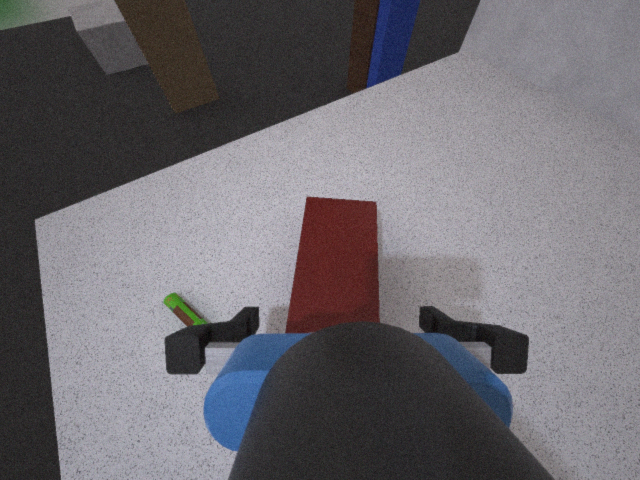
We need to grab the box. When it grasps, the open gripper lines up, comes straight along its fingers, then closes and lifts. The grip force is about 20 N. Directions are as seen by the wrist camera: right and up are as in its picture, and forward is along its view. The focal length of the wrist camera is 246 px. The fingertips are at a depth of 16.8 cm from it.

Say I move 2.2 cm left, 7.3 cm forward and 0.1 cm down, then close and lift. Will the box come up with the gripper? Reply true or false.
false

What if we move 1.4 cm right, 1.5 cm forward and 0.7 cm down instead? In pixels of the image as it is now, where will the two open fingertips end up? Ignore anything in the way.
(283, 319) and (429, 319)

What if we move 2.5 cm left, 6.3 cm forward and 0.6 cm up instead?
(248, 289) and (364, 288)

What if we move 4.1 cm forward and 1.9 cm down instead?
(271, 324) and (399, 323)

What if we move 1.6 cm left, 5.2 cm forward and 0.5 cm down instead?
(255, 304) and (377, 304)

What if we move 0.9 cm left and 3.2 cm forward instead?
(257, 304) and (391, 304)

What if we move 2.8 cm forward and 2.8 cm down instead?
(268, 340) and (404, 340)

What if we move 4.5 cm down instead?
(259, 382) and (418, 381)

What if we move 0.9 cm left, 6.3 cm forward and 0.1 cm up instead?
(266, 294) and (382, 294)
